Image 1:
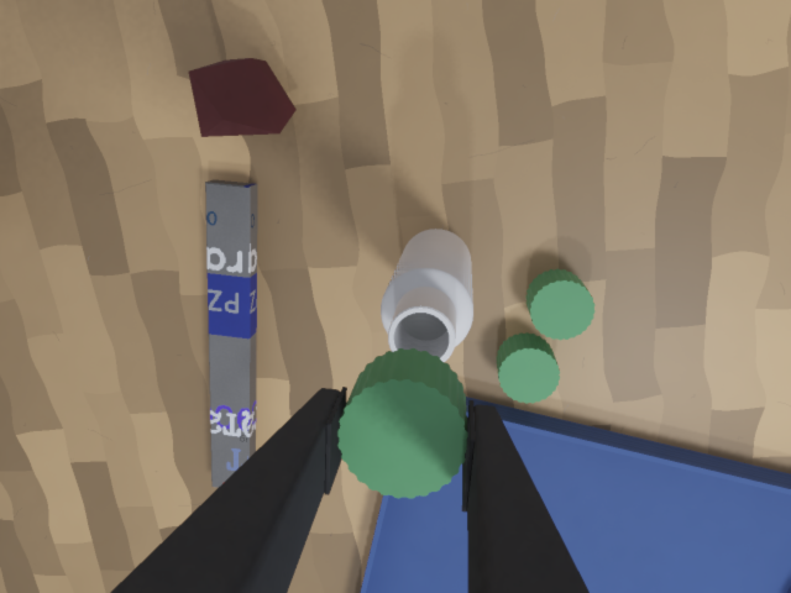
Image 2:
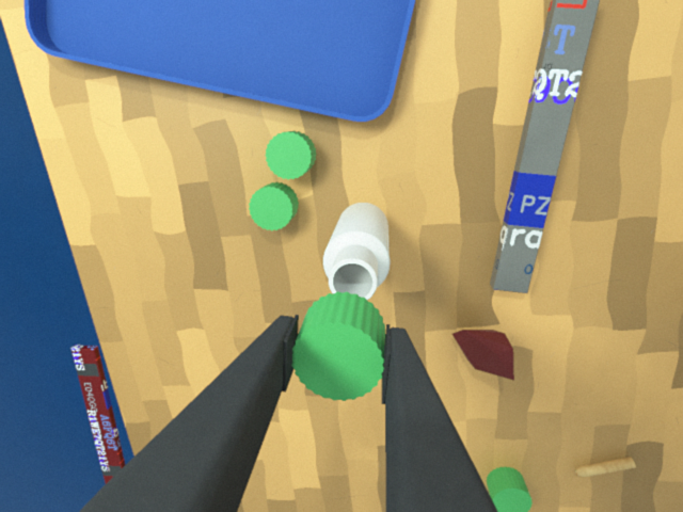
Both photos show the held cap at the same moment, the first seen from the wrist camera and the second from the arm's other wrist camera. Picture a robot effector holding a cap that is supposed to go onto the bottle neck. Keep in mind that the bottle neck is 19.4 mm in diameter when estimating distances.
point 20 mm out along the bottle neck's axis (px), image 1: (415, 368)
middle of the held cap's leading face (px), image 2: (344, 328)
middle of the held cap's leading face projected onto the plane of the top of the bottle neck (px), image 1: (421, 338)
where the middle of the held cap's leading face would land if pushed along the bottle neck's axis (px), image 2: (352, 282)
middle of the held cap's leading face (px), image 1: (408, 402)
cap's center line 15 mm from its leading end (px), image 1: (403, 433)
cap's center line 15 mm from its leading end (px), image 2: (338, 357)
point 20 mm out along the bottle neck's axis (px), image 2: (348, 303)
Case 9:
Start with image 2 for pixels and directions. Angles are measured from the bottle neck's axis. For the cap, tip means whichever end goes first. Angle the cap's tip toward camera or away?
away
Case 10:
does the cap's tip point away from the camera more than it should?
no
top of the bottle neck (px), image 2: (352, 282)
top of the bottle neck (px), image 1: (421, 338)
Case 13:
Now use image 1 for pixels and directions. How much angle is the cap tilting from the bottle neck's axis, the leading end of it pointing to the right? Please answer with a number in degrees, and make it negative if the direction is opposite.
-0.5
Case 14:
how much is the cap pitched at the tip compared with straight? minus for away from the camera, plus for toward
-3.7°
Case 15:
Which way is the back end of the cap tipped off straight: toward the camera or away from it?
The back end is tipped toward the camera.
